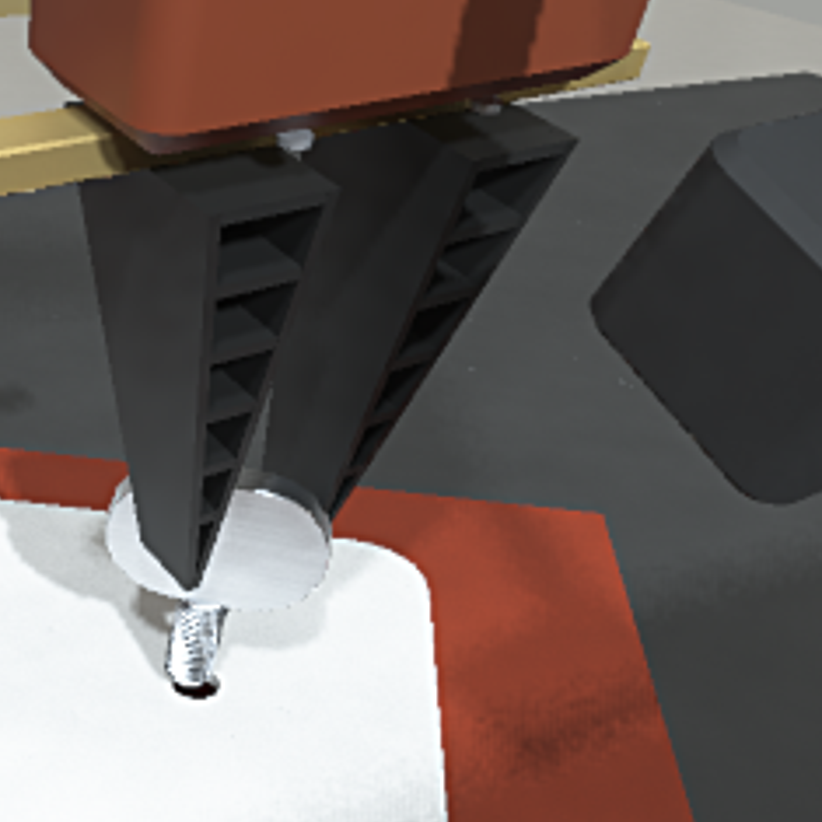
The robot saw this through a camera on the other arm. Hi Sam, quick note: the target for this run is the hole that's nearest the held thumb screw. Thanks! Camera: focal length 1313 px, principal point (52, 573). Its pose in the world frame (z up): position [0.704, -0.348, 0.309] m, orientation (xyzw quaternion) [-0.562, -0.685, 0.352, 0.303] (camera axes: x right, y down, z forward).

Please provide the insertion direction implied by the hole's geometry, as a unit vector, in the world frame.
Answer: [0.00, 0.00, -1.00]
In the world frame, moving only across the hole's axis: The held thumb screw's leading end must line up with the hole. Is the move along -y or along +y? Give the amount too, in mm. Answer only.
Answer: 1.8 mm +y
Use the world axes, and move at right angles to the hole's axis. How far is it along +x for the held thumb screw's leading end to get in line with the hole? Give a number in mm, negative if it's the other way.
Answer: -0.8
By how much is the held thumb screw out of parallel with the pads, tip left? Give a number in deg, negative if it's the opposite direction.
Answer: 0
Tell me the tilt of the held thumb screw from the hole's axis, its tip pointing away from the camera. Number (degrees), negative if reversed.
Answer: 7
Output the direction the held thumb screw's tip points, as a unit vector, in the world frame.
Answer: [-0.12, -0.09, -0.99]
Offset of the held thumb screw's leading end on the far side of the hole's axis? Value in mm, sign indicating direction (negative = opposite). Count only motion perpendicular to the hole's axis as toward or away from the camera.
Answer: -0.7
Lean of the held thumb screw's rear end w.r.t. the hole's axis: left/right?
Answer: Right
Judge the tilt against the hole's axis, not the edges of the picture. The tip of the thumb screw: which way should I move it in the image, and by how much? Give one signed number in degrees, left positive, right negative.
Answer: -5°
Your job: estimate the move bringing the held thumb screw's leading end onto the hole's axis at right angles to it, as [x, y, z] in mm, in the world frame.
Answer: [-0.8, 1.8, 0.0]
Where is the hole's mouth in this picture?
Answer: (195, 683)
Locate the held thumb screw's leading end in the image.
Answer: (187, 668)
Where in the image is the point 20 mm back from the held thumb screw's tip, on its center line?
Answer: (204, 597)
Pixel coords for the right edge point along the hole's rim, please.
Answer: (220, 685)
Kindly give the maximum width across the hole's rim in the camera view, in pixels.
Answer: 50
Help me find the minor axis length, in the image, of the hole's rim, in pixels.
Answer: 31
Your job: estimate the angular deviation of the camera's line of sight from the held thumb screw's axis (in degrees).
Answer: 44
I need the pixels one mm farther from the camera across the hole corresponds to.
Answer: 3.1
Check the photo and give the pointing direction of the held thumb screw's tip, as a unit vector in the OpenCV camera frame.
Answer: [-0.09, 0.73, 0.68]
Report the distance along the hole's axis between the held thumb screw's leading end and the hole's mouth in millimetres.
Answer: 4.2 mm
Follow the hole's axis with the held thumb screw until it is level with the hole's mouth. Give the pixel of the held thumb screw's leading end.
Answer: (186, 684)
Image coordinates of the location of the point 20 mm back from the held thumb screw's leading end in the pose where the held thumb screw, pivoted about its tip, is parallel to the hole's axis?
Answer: (195, 587)
